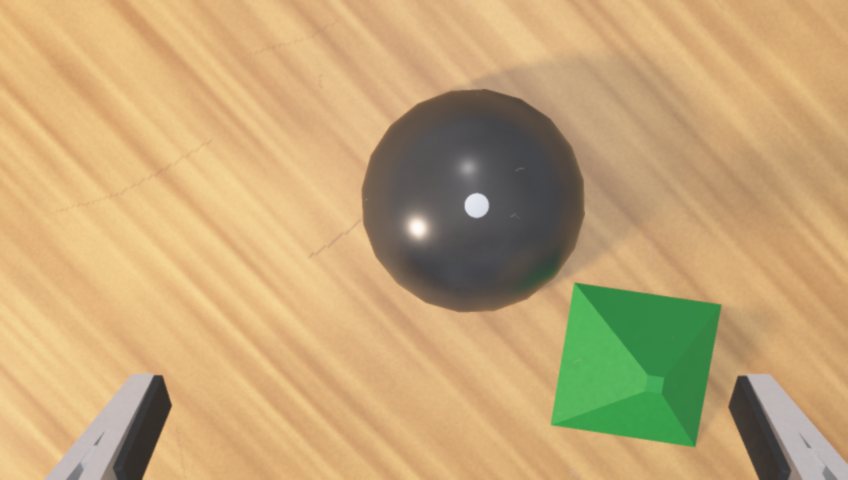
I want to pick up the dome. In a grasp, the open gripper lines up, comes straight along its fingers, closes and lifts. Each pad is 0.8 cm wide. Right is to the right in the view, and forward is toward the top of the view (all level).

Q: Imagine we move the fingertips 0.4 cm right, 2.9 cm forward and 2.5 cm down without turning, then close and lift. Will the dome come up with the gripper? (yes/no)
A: no
